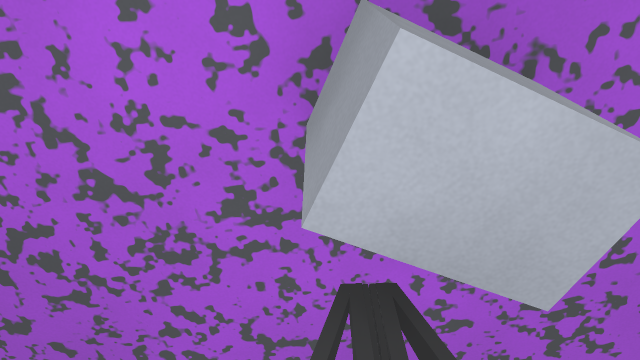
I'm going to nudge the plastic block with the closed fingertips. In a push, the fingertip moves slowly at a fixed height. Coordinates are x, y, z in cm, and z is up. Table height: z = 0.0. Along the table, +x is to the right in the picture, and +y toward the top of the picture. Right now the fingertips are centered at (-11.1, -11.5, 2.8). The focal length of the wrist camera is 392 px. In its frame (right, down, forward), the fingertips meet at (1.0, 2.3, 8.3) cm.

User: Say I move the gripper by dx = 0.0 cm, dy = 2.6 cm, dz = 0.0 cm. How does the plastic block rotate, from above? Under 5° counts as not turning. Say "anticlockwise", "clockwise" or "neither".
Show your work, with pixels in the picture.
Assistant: The push goes from (368, 290) to (377, 183).
In the picture, it goes mostly up.
The center of mass is at (445, 139). Projected to the push's height, it's at (457, 155).
The push's line passes left of the center of mass.
Pushing up, left of the center of mass, turns it clockwise.
Answer: clockwise

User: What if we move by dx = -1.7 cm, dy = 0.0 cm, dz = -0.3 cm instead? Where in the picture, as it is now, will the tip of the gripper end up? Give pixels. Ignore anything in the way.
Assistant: (290, 279)

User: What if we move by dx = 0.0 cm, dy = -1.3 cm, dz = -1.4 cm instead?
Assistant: (358, 286)

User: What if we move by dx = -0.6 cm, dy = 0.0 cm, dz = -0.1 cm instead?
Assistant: (340, 286)

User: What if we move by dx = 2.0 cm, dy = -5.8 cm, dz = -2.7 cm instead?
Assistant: (405, 355)
